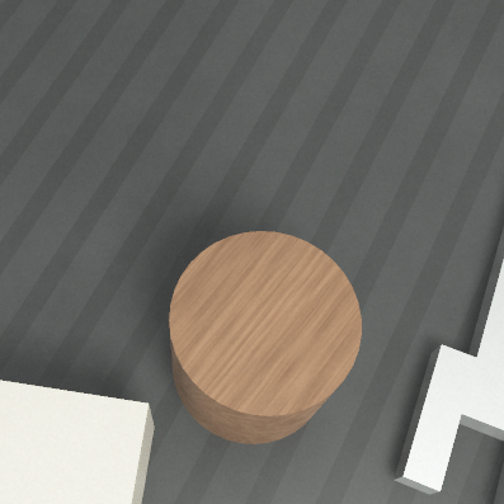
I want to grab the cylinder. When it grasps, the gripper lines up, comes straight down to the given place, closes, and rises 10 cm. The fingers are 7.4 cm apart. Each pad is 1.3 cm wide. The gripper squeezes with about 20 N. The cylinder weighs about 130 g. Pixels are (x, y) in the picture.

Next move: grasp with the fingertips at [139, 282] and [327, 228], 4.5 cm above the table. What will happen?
It slips out as the fingers close.
